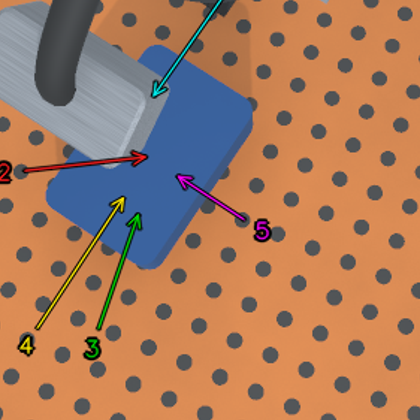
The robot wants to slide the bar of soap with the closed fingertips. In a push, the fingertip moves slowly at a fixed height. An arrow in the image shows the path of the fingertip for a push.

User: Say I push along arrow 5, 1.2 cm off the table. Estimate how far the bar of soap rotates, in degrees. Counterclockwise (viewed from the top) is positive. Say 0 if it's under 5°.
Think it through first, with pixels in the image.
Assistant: The push goes from [244, 219] to [178, 176].
In the image, it goes mostly left.
The center of mass is at [153, 158].
The push's line passes through the center of mass.
Pushing left, through the center of mass, slides it with almost no turn.
Answer: 0
